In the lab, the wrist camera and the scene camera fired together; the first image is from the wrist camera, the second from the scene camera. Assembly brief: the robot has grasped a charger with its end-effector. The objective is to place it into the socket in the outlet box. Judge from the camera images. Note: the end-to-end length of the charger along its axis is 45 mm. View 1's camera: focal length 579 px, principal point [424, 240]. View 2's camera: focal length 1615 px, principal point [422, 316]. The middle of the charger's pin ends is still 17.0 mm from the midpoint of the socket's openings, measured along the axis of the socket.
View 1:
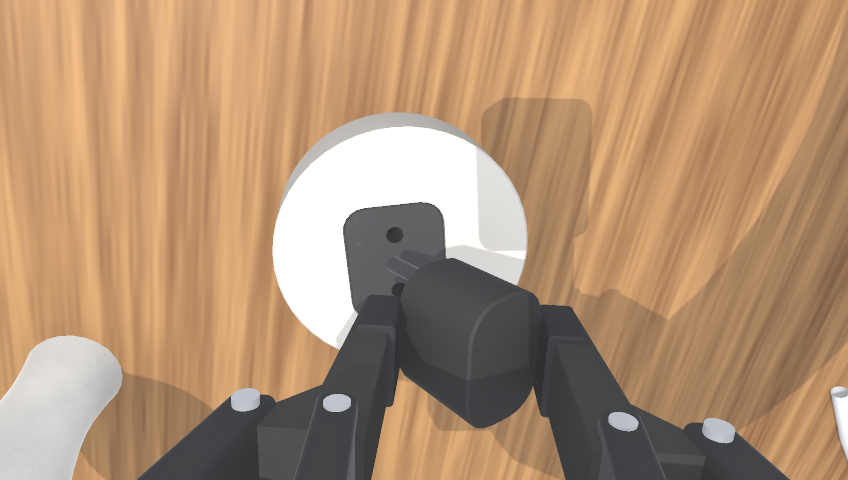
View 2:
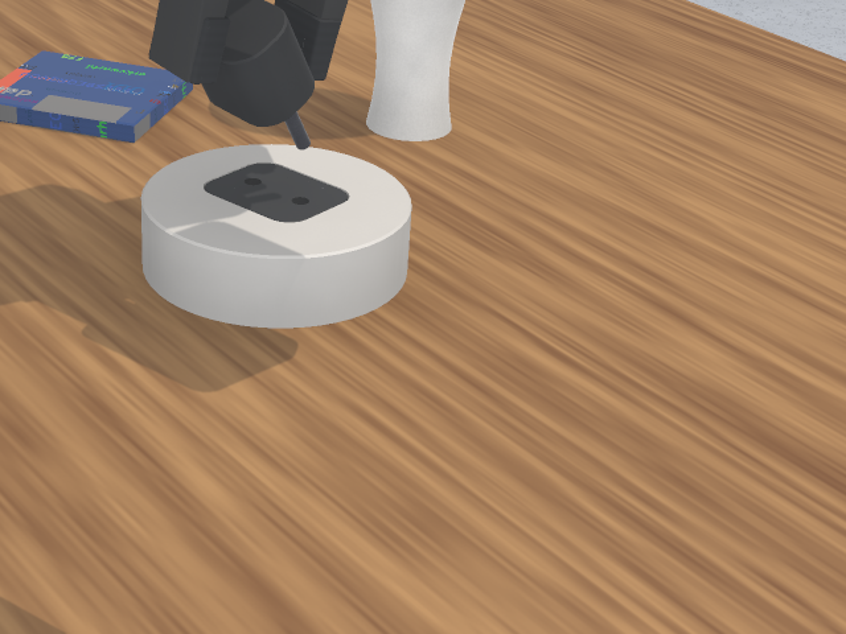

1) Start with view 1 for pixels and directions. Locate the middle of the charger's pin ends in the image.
[391, 294]
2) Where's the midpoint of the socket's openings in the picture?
[397, 263]
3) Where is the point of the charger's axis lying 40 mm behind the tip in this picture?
[491, 352]
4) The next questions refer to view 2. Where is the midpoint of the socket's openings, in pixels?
[276, 191]
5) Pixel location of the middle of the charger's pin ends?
[281, 133]
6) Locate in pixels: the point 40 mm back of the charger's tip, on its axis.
[236, 36]
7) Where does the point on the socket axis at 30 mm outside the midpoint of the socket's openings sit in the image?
[278, 96]
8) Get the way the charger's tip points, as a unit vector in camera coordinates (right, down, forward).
[0.25, 0.58, 0.78]
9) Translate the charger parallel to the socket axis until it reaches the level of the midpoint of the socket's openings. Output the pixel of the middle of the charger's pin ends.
[280, 186]
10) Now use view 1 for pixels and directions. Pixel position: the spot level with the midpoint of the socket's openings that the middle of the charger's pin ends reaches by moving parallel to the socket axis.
[386, 268]
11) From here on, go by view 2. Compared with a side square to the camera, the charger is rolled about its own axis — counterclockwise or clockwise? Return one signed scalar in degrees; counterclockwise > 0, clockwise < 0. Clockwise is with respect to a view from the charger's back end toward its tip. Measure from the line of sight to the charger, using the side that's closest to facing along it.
27.2
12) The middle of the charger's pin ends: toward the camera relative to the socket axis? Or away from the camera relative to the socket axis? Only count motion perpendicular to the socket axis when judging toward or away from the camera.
away
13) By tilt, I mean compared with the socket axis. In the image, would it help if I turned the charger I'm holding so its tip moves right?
No
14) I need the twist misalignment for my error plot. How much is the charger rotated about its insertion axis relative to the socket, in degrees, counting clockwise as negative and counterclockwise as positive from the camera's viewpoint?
-6.3°
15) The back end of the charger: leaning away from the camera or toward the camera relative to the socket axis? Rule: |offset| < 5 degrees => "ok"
toward
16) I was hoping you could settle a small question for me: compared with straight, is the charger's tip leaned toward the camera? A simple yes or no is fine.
No
